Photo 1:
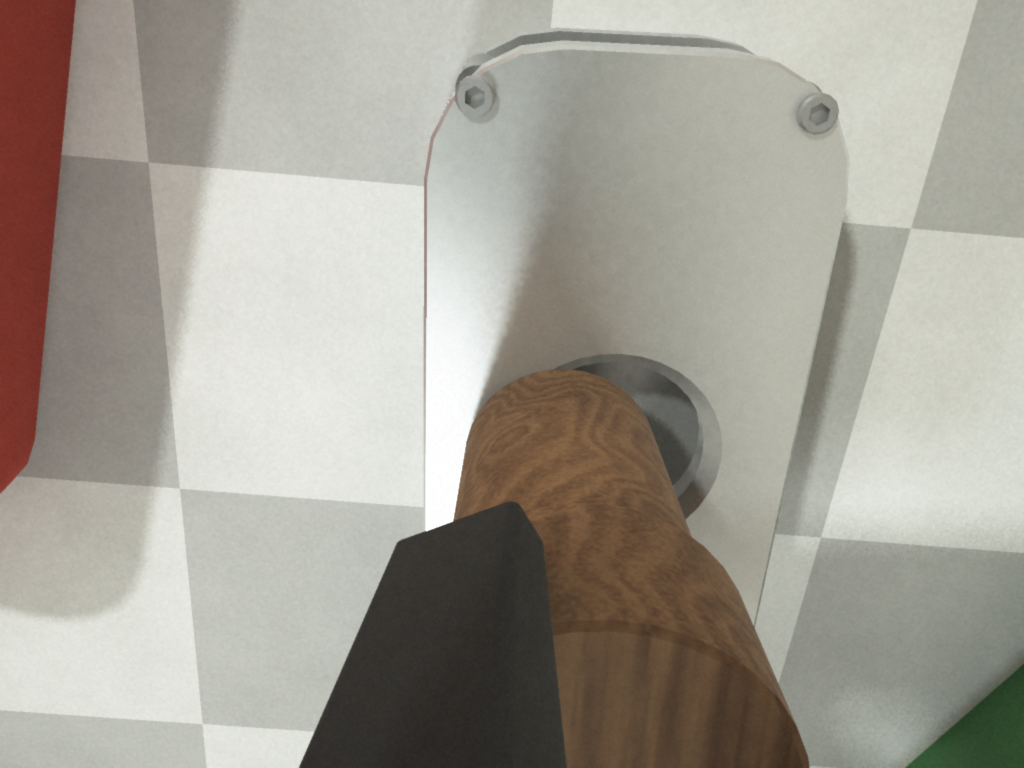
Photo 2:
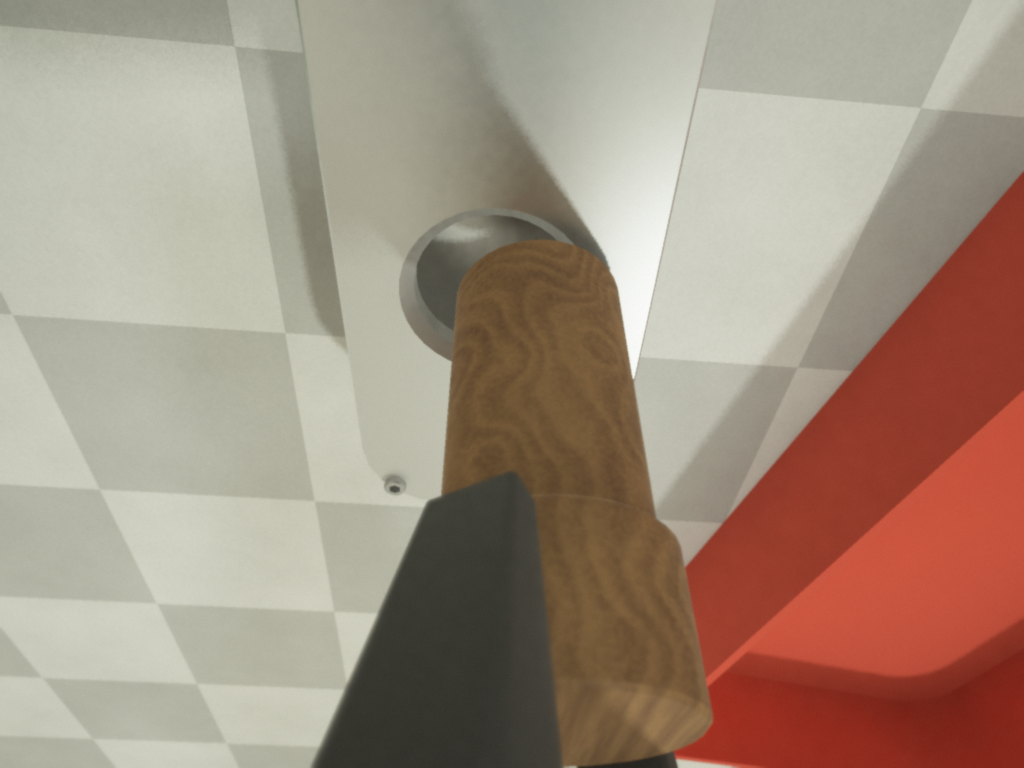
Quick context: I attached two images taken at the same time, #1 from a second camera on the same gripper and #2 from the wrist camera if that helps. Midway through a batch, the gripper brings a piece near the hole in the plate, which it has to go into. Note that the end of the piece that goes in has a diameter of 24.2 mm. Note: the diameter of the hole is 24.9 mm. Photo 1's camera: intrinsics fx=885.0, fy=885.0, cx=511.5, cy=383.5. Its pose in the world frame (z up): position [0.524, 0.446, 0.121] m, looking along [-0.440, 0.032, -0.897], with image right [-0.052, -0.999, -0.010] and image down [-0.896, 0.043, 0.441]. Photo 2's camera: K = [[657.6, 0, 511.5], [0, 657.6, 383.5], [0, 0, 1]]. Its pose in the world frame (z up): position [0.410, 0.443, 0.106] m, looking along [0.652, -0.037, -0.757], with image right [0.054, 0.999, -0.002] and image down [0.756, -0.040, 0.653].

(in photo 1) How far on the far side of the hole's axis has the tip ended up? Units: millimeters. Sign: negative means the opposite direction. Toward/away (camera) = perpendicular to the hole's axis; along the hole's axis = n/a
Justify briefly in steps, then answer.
Photo 1: tip at (560, 460), hole at (609, 456)
Photo 2: tip at (537, 306), hole at (495, 297)
Let g be the gap along the axis, d the offset away from photo 1's camera, and s the offset to the right in photo 1
s ≈ -6.3 mm
In photo 1 it looks -0.5 mm out along the axis: 0.52 g + 0.85 d + 0.04 s = -0.5
In photo 2 it looks 1.1 mm out along the axis: 0.55 g - 0.82 d + 0.16 s = 1.1
Solving: g = 1.8 mm, d = -1.4 mm
So: -1.4

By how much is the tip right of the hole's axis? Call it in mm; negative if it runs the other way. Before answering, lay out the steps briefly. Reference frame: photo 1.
Tip at (560, 460), hole at (609, 456)
Gap along the axis ≈ 1.8 mm
Pushed straight in, it lands at (559, 453)
Its miss has a component of 48.8 px left
Scale that way ≈ 7.81 px/mm
Offset = 48.8 / 7.81 = 6.2 mm
So: -6.2

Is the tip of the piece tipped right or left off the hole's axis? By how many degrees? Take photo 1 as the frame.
left, 1 degree

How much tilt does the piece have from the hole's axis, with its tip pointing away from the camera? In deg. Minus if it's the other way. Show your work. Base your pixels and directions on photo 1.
If it were straight, the piece would be seen about 31° from end-on
It's seen about 23° from end-on
Its tail end leans 31 - 23 = 8° toward the camera, so its tip points away from the camera
So: 8
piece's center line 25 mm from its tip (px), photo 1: (569, 559)
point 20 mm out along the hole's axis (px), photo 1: (625, 551)
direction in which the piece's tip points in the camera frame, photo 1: [0.01, -0.31, 0.95]
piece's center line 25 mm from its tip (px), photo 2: (543, 442)
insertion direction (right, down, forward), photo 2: [0.00, -0.65, 0.76]
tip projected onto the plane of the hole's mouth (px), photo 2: (537, 299)

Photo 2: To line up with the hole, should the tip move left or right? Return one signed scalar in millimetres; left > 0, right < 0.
6.4

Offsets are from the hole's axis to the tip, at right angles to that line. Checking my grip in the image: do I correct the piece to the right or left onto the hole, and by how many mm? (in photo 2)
Left, 6.4 mm
